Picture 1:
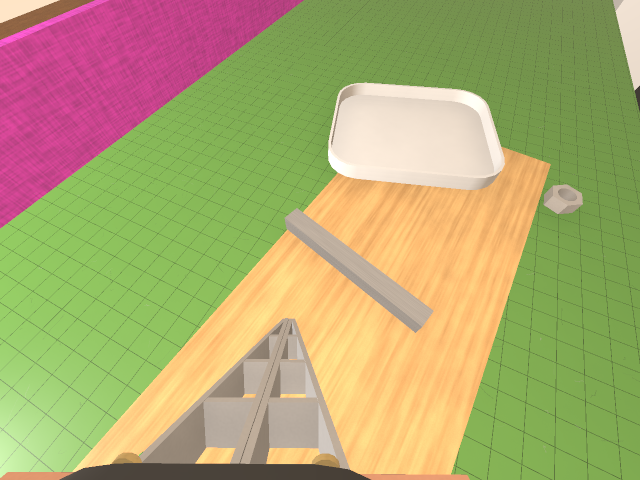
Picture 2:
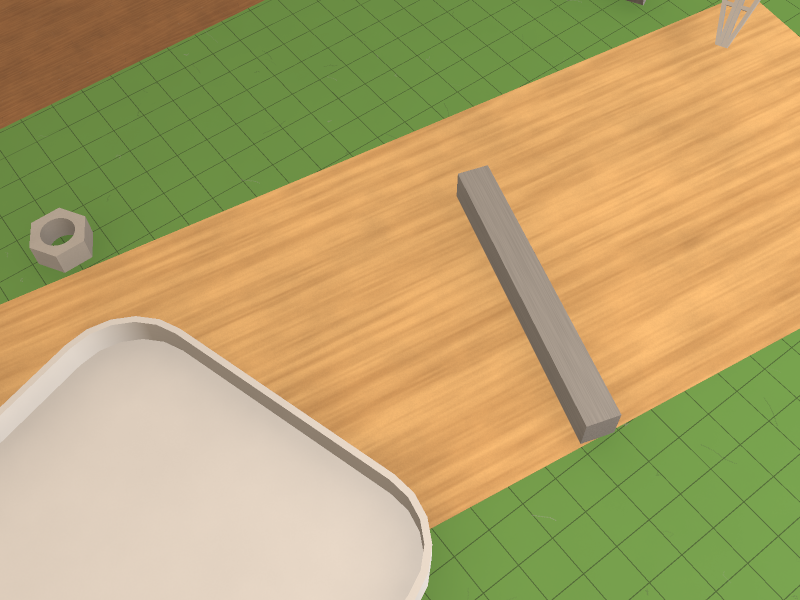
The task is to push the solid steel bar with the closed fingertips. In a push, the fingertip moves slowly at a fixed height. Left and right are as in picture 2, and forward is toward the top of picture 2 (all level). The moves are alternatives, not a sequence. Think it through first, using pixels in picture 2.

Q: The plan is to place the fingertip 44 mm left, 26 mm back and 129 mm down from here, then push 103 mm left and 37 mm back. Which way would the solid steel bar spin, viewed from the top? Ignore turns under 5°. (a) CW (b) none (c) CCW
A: Center of mass: (530, 294)
Path: (597, 242) to (426, 294)
Looking along the push, its line passes 23 mm right of the center of mass.
Pushing on the right turns it counterclockwise.
Answer: c

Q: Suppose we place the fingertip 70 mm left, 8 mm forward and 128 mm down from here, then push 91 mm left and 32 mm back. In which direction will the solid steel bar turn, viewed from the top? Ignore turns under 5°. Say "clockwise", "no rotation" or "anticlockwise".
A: Center of mass: (530, 294)
Path: (548, 197) to (402, 240)
Looking along the push, its line passes 65 mm right of the center of mass.
Pushing on the right turns it counterclockwise.
Answer: anticlockwise

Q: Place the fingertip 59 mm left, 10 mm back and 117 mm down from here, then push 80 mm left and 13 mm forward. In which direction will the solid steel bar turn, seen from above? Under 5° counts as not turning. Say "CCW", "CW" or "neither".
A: Center of mass: (530, 294)
Path: (572, 209) to (438, 193)
Looking along the push, its line passes 60 mm right of the center of mass.
Pushing on the right turns it counterclockwise.
Answer: CCW

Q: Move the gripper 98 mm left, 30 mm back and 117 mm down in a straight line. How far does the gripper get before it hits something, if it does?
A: Path of the gripper's tip: (721, 46) to (509, 235)
Height above the table: 135 mm to 18 mm
After 148 mm, a finger hits the solid steel bar at (516, 225).
Answer: About 148 mm

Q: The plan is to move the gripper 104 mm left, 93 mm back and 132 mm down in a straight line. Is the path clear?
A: Path of the gripper's tip: (721, 46) to (503, 342)
Height above the table: 135 mm to 3 mm
After 161 mm, a finger hits the solid steel bar at (540, 298).
Answer: No.
